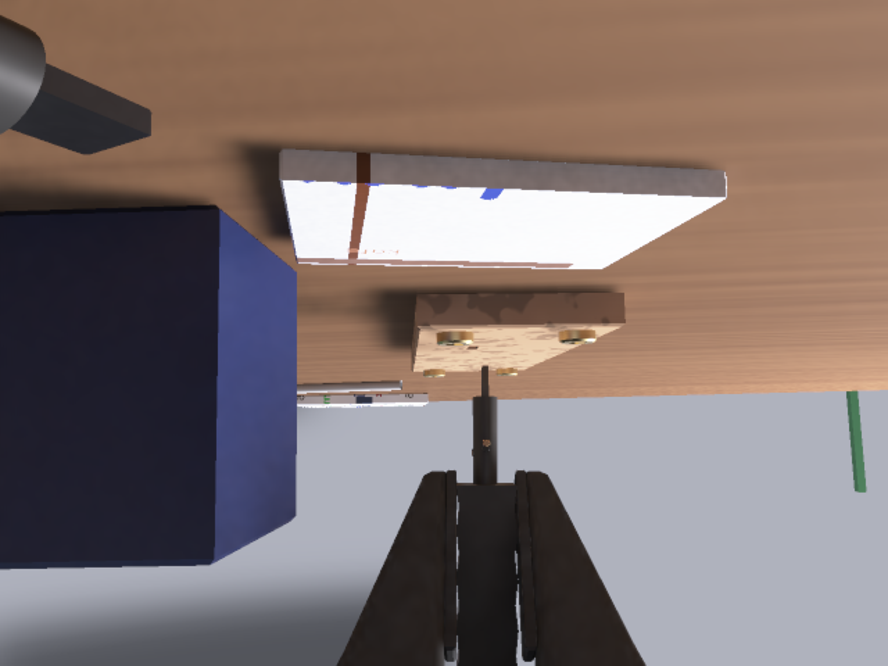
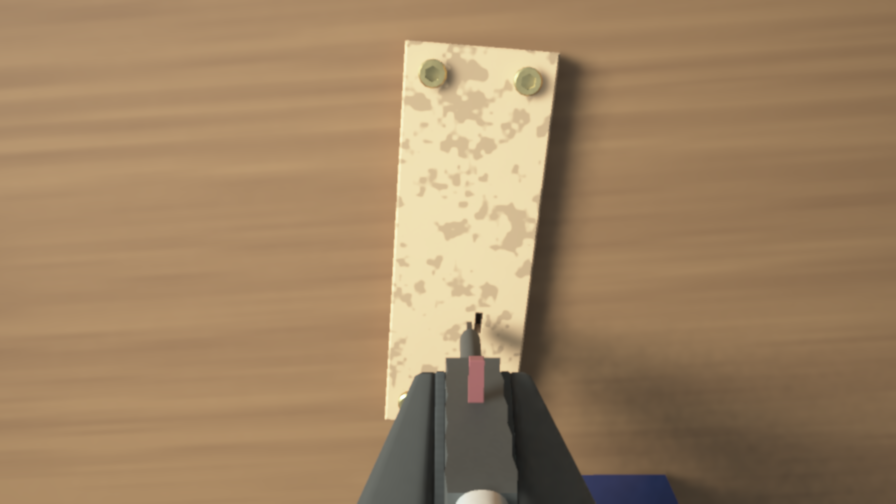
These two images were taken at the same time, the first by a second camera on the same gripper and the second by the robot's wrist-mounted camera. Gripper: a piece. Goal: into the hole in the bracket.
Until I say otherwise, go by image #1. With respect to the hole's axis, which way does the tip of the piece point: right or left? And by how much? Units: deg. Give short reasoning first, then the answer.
Tip at [484, 366]
30 mm back along its center line: [485, 545]
If it were straight, that would be at [489, 544]
The difference has a component of 3.9 px left
At about 5.97 px/mm, that's 3.9 / 5.97 = 0.7 mm
Its rear end leans asin(0.7 / 30) = 1° that way, so its tip points right
Final answer: 1° right
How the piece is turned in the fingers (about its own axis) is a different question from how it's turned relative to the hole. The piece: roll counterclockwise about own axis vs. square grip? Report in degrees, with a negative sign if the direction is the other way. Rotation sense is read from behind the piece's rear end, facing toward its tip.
0
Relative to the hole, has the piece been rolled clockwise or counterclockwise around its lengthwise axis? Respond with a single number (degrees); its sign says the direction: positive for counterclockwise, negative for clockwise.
4
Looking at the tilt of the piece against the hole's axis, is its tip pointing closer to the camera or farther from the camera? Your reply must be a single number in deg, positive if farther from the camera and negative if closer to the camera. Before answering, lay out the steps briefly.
Tip at [484, 366]
30 mm back along its center line: [485, 545]
If it were straight, that would be at [489, 544]
The difference has a component of 1.3 px closer to the camera
At about 1.07 px/mm, that's 1.3 / 1.07 = 1.2 mm
Its rear end leans asin(1.2 / 30) = 2° that way, so its tip points farther from the camera
Final answer: 2
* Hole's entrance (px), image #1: [472, 347]
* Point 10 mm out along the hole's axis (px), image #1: [474, 405]
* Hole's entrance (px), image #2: [478, 323]
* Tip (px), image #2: [469, 330]
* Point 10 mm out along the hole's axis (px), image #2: [479, 344]
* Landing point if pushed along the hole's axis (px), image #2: [469, 323]
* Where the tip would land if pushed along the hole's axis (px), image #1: [484, 347]
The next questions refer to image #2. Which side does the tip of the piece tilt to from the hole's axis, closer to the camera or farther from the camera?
Closer
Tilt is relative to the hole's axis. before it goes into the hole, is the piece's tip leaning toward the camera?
yes
